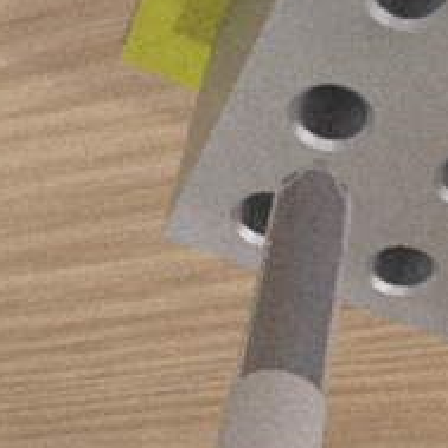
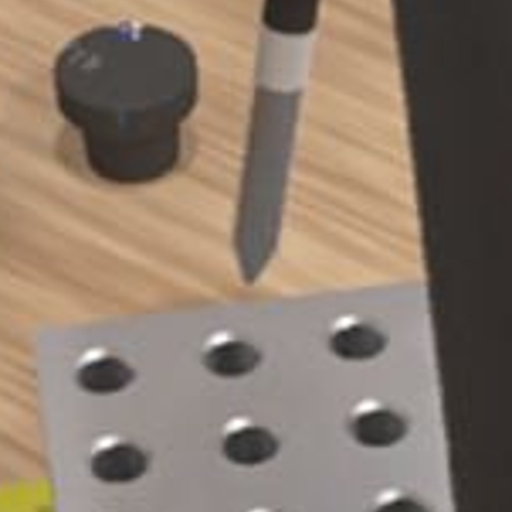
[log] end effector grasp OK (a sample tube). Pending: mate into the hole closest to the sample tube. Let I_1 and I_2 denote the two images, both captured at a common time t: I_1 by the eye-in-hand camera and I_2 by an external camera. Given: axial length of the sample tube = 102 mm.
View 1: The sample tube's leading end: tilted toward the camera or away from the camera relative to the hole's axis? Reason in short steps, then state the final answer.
If it were straight, the sample tube would be seen about 43° from end-on
It's seen about 32° from end-on
Its rear end leans 43 - 32 = 11° toward the camera, so its leading end points away from the camera
Answer: Away
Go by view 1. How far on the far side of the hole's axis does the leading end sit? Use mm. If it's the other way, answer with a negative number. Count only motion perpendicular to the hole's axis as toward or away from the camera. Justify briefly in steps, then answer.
View 1: leading end at (319, 166), hole at (331, 118)
View 2: leading end at (249, 282), hole at (231, 354)
Let g be the gap along the axis, d the offset away from view 1's camera, and s the offset to the right in view 1
s ≈ -0.7 mm
In view 1 it looks 7.1 mm out along the axis: 0.65 g + 0.76 d = 7.1
In view 2 it looks 14.6 mm out along the axis: 0.74 g - 0.27 d - 0.62 s = 14.6
Solving: g = 17.2 mm, d = -5.4 mm
Answer: -5.4
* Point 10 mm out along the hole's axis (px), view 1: (325, 160)
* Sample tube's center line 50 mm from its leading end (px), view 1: (276, 405)
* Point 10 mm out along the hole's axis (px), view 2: (229, 319)
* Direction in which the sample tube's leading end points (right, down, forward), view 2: [-0.21, 0.80, 0.56]
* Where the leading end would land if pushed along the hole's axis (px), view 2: (252, 344)
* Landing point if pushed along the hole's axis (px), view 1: (330, 91)
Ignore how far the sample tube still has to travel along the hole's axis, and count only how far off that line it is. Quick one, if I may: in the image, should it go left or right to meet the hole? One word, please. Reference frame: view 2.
left
